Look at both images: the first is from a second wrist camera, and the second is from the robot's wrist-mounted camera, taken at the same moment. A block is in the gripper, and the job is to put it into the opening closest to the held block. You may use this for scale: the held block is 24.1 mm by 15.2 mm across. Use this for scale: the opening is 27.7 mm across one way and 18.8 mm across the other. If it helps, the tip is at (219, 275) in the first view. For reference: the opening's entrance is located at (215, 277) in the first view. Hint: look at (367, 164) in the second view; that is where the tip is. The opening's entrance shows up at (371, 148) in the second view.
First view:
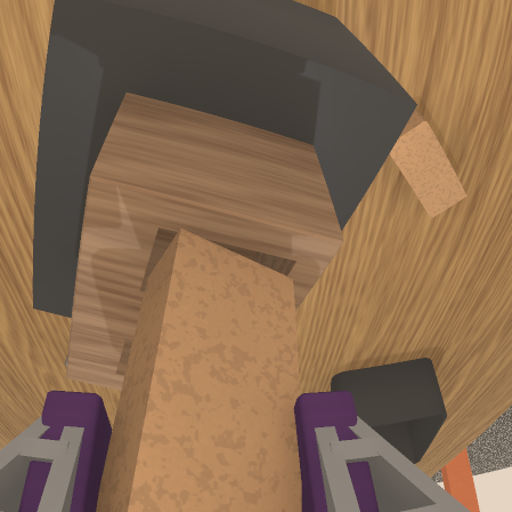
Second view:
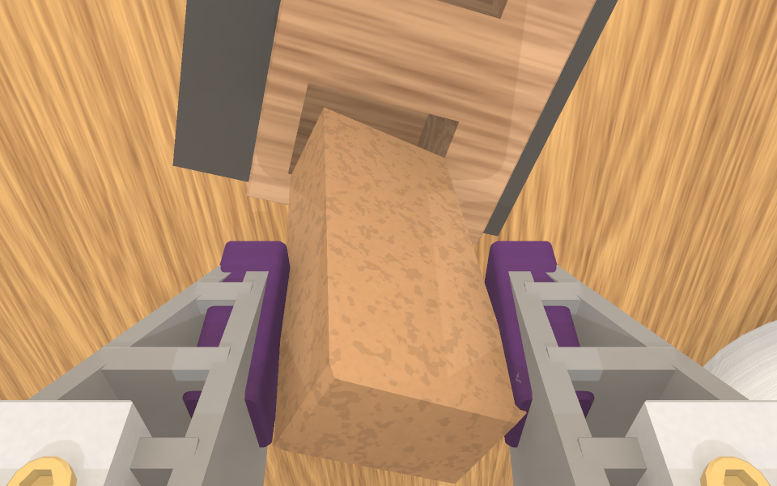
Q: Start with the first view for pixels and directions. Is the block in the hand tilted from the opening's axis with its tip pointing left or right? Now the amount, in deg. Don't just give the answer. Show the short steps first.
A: Tip at (219, 275)
30 mm back along its center line: (206, 416)
If it were straight, that would be at (217, 417)
The difference has a component of 10.3 px left
At about 6.55 px/mm, that's 10.3 / 6.55 = 1.6 mm
Its back end leans asin(1.6 / 30) = 3° that way, so its tip points right
Answer: right, 3 degrees
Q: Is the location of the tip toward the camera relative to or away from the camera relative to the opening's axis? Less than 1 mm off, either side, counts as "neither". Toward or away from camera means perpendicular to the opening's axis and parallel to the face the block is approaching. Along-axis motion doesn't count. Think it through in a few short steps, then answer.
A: The first view: tip at (219, 275), opening at (215, 277)
The second view: tip at (367, 164), opening at (371, 148)
Let g be the gap along the axis, d the offset away from the first view's camera, and s the offset to the right in the first view
s ≈ 0.9 mm
In the first view it looks -0.4 mm out along the axis: 0.73 g + 0.68 d = -0.4
In the second view it looks 2.9 mm out along the axis: 0.49 g - 0.87 d = 2.9
Solving: g = 1.7 mm, d = -2.4 mm
Answer: toward
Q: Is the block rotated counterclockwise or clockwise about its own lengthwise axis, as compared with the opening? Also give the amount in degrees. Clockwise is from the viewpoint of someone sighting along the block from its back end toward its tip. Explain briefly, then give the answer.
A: Across its tip, its midline runs from (168, 253) to (266, 295)
Matched to the opening, that would run from (165, 260) to (272, 289)
So it's rolled about 11° clockwise
Answer: clockwise, 11 degrees
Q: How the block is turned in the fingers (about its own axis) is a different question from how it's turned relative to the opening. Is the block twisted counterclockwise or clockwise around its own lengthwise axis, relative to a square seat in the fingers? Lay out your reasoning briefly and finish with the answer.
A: Across its tip, its midline runs from (168, 253) to (266, 295)
Square in the fingers, that would run from (163, 271) to (276, 278)
So it's rolled about 28° clockwise
Answer: clockwise
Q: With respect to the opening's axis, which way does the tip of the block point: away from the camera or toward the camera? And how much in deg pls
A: away, 1 degree
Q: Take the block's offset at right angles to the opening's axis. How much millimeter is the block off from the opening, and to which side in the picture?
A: 0.9 mm to the right
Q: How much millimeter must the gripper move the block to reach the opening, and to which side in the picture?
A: 0.9 mm to the left
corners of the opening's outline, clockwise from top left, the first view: (158, 227), (296, 261), (260, 317), (139, 291)
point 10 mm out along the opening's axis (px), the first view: (214, 316)
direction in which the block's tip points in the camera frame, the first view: [0.11, -0.66, 0.74]
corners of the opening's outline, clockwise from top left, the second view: (308, 82), (459, 121), (426, 204), (287, 173)
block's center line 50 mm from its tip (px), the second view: (394, 381)
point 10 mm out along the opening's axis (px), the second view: (372, 177)
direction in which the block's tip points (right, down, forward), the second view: [-0.09, -0.63, 0.77]
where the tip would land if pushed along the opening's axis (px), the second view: (367, 159)
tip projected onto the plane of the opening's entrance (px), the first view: (219, 269)
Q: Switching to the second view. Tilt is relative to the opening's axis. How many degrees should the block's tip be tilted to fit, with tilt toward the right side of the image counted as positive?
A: 3°
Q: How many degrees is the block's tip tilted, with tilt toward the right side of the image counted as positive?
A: -3°
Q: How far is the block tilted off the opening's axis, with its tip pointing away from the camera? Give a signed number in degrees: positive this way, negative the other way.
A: -1
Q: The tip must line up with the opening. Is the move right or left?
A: right
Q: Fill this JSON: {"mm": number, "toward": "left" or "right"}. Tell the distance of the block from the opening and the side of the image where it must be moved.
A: {"mm": 0.9, "toward": "right"}
